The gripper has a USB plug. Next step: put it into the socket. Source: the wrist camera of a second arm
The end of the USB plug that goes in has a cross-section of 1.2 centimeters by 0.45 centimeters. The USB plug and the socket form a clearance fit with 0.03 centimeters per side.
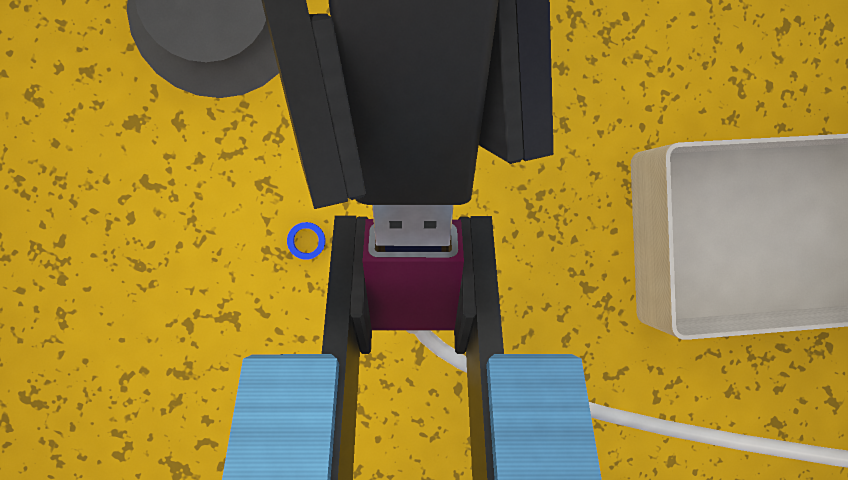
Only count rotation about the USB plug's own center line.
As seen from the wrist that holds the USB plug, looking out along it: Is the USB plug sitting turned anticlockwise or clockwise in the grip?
Clockwise
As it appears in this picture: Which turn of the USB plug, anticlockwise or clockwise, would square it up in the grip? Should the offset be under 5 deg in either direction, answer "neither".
Anticlockwise
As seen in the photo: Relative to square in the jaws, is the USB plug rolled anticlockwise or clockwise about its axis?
Clockwise
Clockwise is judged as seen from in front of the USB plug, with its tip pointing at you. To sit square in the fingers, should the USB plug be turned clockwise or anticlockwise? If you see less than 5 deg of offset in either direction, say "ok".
Clockwise
